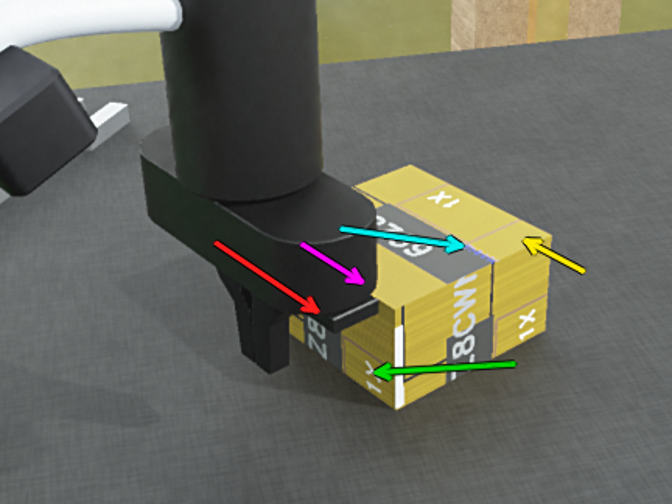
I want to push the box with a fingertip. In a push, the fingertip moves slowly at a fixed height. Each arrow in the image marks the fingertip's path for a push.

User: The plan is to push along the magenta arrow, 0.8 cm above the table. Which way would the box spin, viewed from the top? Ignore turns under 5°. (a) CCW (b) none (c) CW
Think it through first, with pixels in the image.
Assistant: The push goes from (302, 244) to (361, 281).
In the image, it goes mostly right.
The center of mass is at (403, 277). Projected to the push's height, it's at (403, 308).
The push's line passes through the center of mass.
Pushing right, through the center of mass, slides it with almost no turn.
Answer: b
